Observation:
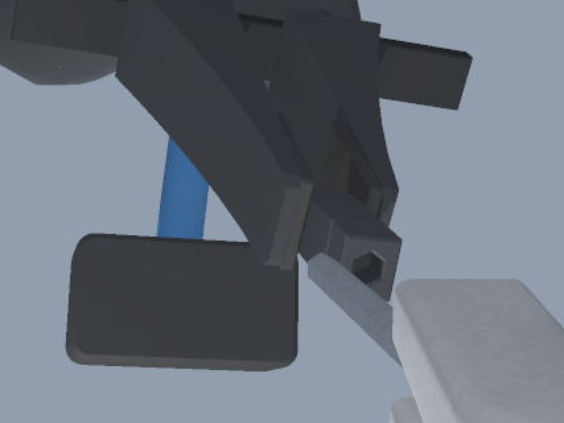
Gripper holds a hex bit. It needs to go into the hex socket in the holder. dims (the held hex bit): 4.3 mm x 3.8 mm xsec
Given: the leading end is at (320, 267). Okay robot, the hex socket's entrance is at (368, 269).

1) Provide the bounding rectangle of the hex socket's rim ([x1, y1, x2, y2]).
[353, 253, 384, 284]
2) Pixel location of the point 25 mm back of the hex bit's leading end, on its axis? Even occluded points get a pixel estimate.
(376, 317)
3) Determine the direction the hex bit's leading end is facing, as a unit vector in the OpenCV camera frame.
[-0.17, -0.08, 0.98]
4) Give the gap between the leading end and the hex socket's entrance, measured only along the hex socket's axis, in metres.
0.0032 m
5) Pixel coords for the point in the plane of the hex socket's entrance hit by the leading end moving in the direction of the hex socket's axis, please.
(314, 259)
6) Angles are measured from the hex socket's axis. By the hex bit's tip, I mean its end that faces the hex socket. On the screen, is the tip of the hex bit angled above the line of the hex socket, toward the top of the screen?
No
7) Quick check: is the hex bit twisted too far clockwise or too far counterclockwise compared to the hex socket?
counterclockwise
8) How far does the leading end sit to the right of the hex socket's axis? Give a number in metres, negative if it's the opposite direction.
-0.0081
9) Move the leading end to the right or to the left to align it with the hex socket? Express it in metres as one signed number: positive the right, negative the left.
0.0081
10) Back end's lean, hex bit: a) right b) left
b
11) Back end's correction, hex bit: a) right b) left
a
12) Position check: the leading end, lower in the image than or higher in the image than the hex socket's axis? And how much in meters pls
higher, 0.0020 m
